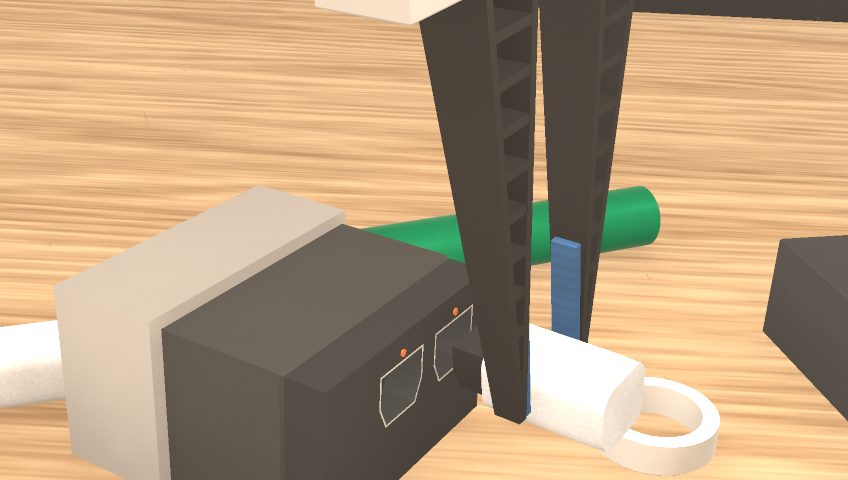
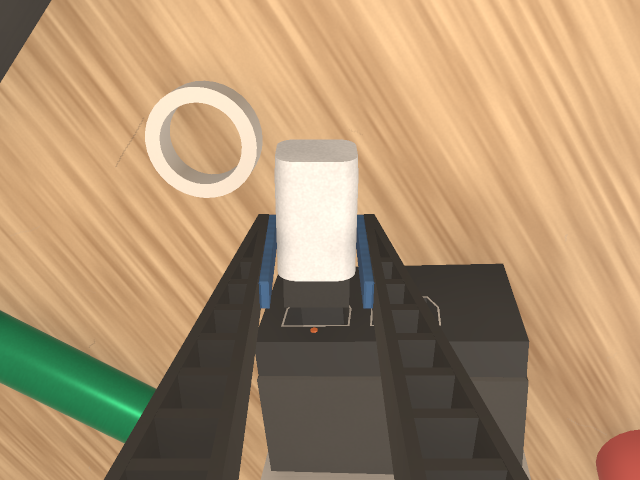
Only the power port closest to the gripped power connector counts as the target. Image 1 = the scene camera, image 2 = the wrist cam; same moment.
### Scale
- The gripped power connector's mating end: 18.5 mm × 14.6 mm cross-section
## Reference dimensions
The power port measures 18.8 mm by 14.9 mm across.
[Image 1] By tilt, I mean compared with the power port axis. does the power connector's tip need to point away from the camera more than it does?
no

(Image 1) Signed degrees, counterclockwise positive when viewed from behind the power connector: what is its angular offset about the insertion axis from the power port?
+7
